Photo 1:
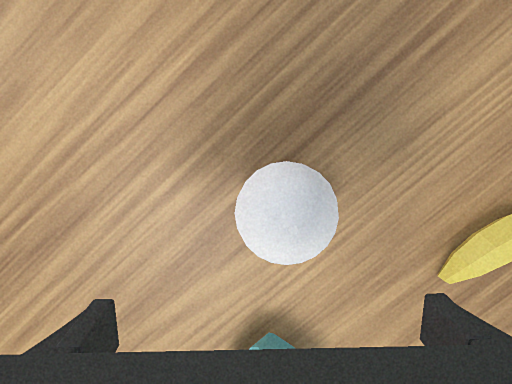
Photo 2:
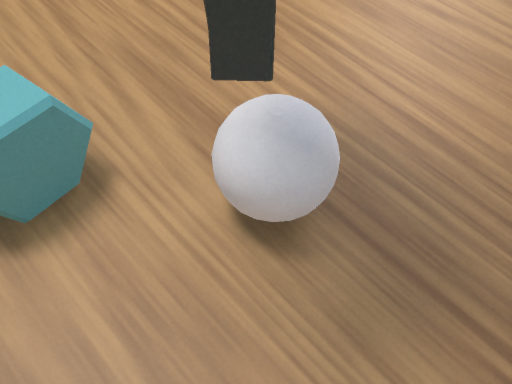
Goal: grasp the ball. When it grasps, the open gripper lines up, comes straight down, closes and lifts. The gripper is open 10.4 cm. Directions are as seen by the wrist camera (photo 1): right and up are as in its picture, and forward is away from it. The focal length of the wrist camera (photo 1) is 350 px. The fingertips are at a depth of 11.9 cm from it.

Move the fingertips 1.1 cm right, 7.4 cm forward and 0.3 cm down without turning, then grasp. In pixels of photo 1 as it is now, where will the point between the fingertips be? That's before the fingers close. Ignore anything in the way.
[285, 276]

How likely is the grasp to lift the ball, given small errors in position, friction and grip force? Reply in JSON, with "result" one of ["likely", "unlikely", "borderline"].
{"result": "unlikely"}

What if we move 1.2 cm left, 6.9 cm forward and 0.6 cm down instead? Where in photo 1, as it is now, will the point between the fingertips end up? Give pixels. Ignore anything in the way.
[243, 284]

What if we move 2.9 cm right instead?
[354, 319]

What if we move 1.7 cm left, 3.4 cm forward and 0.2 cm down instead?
[229, 296]

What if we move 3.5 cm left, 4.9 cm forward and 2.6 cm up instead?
[193, 228]

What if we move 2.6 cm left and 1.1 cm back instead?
[190, 332]

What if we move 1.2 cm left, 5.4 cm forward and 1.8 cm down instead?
[241, 315]
